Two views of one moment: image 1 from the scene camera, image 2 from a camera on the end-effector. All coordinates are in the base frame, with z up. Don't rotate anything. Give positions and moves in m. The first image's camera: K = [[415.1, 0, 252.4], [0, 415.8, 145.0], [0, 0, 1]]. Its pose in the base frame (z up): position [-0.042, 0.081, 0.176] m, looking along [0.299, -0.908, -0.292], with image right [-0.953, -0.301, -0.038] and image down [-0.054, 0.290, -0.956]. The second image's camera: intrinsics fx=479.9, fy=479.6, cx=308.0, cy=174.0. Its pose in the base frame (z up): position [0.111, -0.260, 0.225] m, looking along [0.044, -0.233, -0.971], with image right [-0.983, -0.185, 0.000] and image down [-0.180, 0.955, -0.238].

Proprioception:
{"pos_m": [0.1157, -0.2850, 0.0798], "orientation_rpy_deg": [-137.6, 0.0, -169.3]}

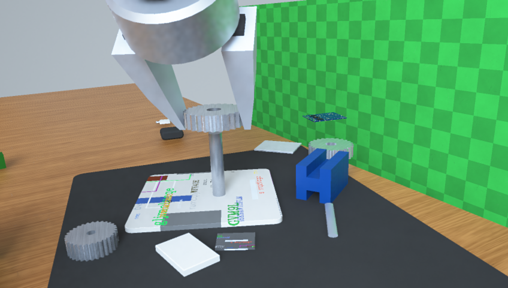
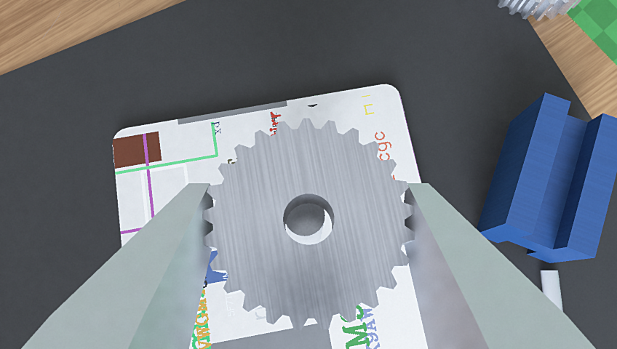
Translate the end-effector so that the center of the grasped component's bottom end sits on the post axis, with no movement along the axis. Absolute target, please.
[0.1178, -0.2893, 0.0798]
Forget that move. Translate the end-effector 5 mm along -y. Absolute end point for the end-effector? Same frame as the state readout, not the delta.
[0.1157, -0.2900, 0.0798]
